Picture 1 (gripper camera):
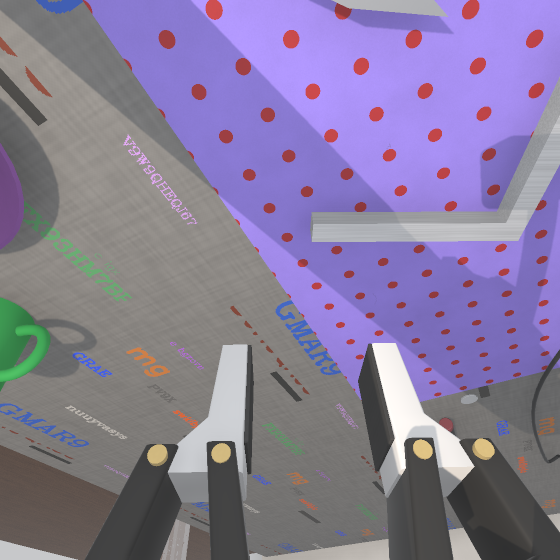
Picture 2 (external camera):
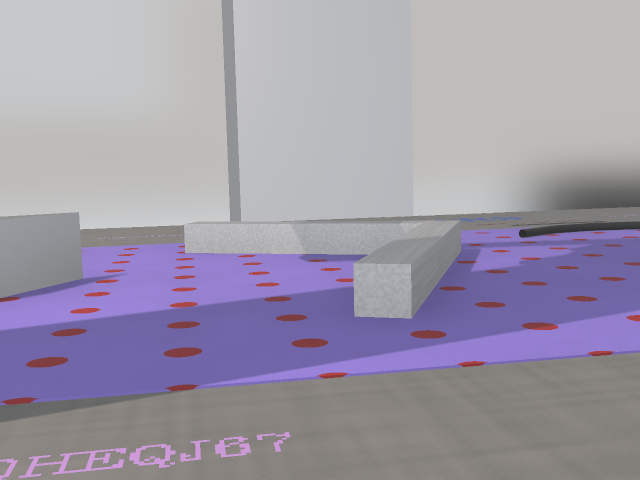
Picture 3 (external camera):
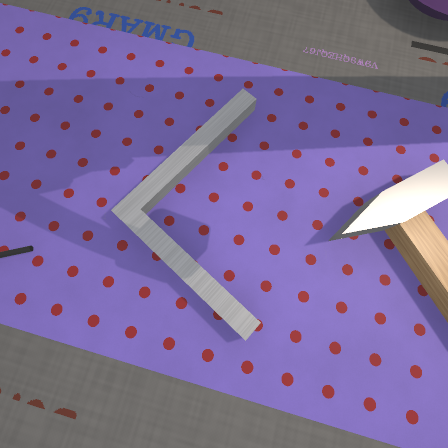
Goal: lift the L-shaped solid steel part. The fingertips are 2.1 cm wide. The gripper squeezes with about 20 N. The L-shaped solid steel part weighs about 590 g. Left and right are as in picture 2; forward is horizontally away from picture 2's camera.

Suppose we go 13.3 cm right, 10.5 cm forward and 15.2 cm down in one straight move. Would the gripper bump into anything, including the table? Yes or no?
No
